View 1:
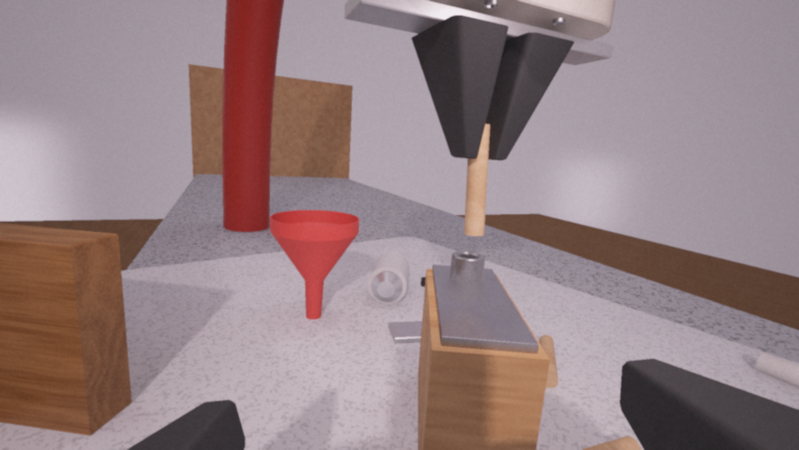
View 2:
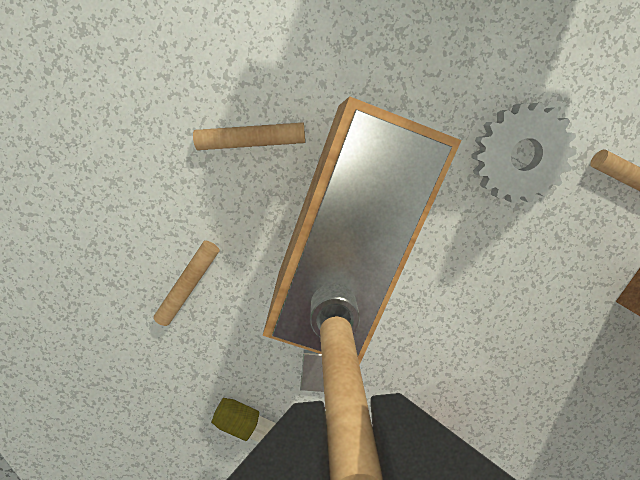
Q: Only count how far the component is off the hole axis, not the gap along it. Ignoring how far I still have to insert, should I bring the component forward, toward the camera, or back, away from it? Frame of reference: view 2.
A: I should bring it back.
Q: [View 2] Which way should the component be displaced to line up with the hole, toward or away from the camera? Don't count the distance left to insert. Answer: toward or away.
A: away
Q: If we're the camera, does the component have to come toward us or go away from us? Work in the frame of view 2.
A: away from us
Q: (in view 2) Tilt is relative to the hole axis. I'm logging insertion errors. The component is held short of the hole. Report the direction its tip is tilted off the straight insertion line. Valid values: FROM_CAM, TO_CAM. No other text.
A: TO_CAM
